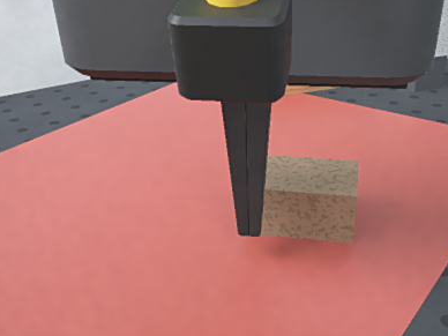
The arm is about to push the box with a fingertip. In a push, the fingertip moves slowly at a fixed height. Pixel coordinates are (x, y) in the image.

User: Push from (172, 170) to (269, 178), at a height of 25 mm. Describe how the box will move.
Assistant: It slides along with almost no turn.
